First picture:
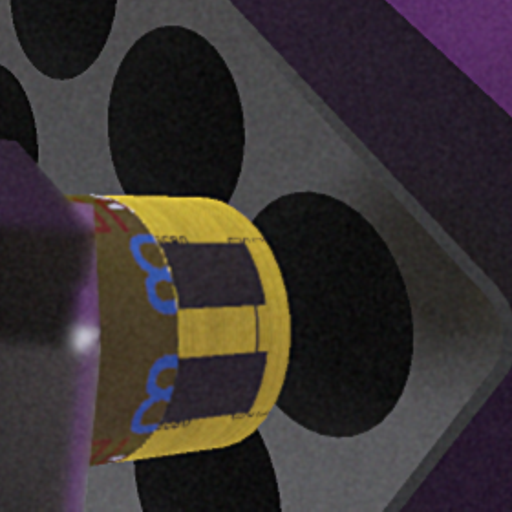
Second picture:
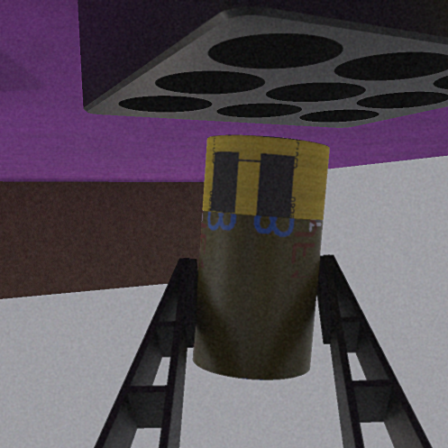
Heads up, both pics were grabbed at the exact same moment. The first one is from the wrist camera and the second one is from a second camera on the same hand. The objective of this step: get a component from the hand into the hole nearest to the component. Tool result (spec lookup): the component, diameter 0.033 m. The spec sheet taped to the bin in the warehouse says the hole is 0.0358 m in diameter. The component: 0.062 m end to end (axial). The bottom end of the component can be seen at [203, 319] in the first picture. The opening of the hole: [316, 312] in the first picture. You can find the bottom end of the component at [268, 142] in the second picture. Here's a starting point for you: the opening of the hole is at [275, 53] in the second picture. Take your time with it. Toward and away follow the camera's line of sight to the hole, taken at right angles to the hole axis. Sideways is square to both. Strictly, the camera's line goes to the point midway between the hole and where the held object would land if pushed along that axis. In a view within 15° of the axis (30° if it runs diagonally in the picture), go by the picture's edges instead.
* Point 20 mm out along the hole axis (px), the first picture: [218, 332]
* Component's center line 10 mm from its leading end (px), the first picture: [148, 322]
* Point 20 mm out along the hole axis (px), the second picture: [276, 129]
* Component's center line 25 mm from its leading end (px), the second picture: [261, 235]
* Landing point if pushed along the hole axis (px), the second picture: [266, 53]
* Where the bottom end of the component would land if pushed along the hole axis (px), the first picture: [317, 297]
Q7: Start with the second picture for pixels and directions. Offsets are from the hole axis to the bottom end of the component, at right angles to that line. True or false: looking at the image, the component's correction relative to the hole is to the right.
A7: True
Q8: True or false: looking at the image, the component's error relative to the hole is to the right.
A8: False
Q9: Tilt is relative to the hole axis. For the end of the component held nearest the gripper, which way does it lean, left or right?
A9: left
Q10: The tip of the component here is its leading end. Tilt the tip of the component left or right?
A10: Left
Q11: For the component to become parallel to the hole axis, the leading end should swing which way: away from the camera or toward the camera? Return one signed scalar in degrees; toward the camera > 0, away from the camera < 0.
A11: 0
